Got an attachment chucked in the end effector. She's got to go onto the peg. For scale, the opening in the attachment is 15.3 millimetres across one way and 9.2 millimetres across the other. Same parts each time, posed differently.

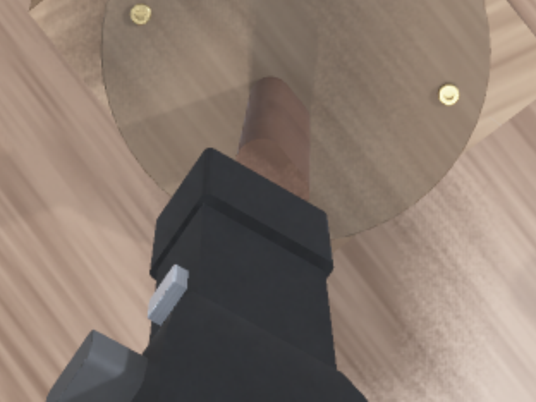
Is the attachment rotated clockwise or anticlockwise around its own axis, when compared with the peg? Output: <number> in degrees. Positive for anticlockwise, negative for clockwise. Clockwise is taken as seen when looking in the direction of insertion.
19
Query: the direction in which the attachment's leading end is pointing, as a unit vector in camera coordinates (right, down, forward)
[-0.01, -0.26, 0.97]
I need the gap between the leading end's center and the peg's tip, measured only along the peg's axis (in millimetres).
27.0

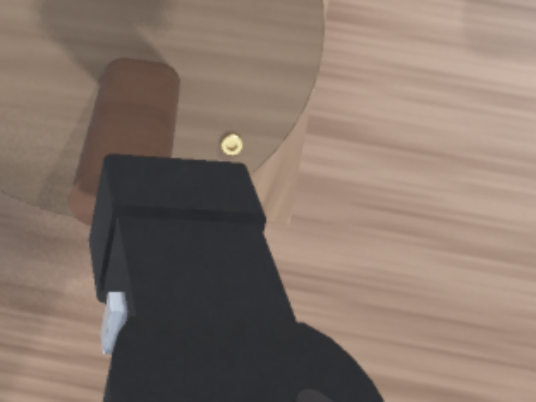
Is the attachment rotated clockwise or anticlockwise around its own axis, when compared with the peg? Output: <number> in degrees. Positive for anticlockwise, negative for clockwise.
-3
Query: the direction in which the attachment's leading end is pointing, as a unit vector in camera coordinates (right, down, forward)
[-0.21, -0.31, 0.93]
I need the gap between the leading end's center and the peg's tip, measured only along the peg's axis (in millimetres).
7.7

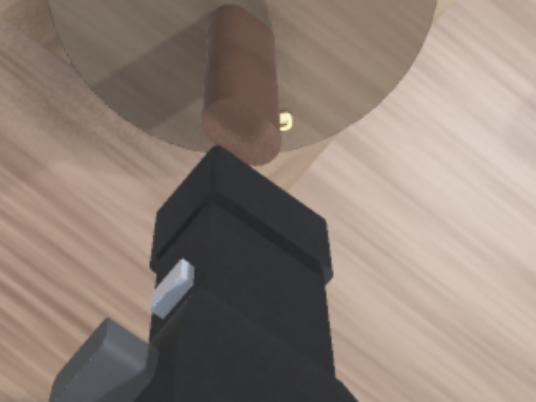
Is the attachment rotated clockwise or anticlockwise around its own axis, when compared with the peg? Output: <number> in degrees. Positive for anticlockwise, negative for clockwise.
0
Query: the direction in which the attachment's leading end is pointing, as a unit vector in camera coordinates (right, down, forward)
[-0.01, -0.26, 0.97]
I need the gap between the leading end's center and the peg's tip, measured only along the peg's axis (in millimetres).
27.8

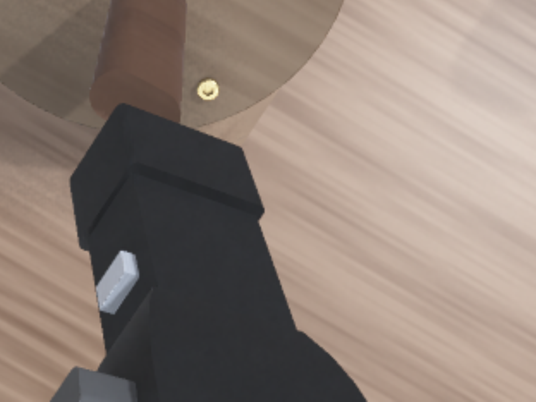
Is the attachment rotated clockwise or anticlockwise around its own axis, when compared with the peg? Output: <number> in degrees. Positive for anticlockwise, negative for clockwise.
0
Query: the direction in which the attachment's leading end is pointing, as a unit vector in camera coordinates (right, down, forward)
[-0.23, -0.42, 0.88]
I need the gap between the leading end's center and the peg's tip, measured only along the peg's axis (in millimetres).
14.2

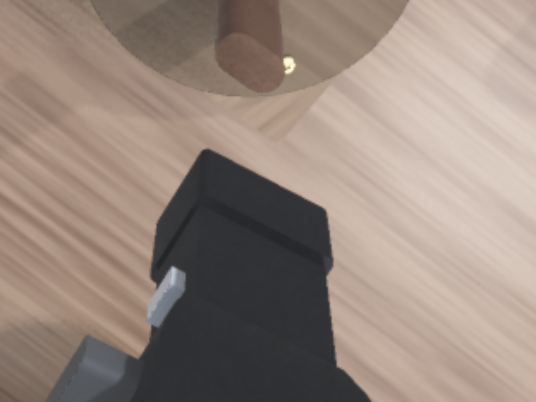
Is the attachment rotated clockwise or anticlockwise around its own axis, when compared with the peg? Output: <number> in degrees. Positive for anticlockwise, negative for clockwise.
8
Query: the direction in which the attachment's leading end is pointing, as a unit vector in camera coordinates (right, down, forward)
[-0.01, -0.26, 0.97]
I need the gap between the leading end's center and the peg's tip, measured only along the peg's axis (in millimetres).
58.3

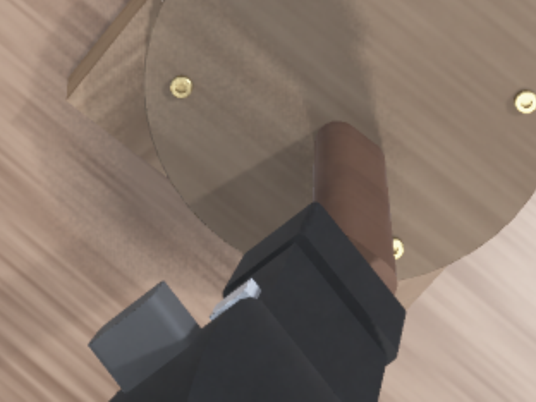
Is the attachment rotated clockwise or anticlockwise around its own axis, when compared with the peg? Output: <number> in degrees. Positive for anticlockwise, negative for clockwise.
-11
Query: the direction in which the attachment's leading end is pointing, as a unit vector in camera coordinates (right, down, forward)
[0.21, -0.08, 0.97]
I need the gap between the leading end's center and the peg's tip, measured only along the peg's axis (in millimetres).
9.9

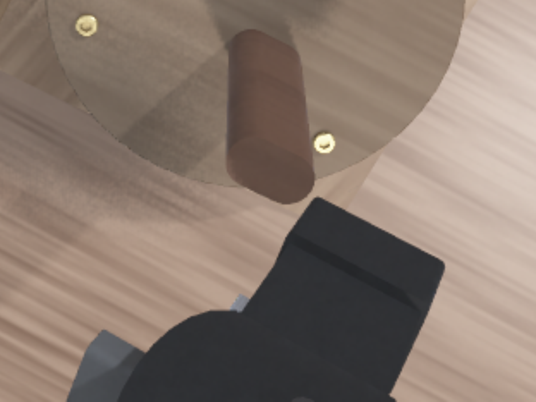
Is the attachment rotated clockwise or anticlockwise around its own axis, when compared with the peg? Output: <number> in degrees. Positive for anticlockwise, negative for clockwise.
8
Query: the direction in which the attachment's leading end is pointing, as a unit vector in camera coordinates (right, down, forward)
[0.31, -0.13, 0.94]
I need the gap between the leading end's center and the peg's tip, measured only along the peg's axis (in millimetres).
16.2

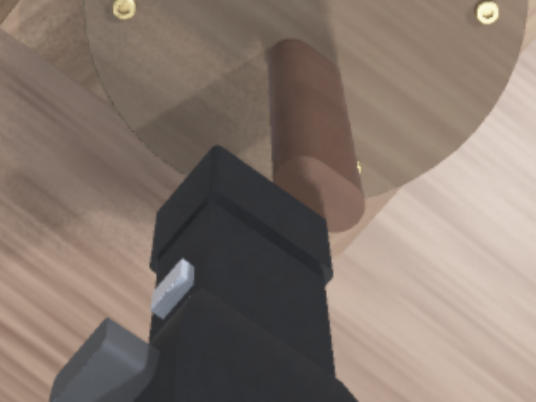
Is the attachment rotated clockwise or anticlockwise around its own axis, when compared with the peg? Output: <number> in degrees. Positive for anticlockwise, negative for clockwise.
0
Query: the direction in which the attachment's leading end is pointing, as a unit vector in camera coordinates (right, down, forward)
[-0.01, -0.26, 0.97]
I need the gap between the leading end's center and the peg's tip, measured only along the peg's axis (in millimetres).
0.2
